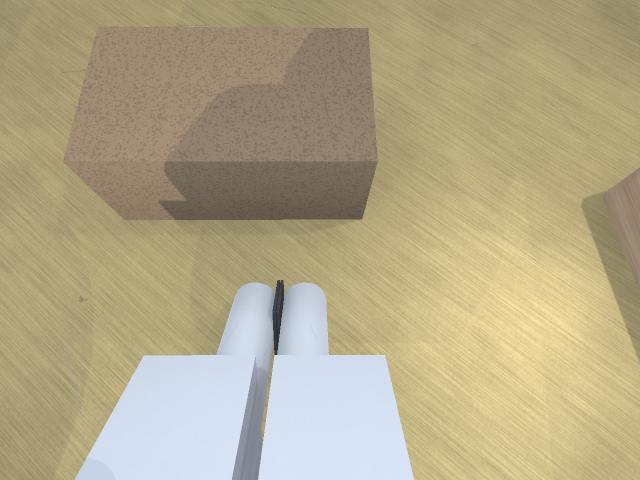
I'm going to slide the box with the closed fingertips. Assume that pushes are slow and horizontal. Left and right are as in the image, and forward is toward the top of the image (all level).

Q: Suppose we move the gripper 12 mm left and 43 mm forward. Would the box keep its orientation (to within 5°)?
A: Yes.

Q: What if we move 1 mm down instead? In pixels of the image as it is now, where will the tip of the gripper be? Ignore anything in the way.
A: (281, 302)

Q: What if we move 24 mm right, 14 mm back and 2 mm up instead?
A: (361, 347)

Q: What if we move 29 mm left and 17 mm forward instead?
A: (194, 250)
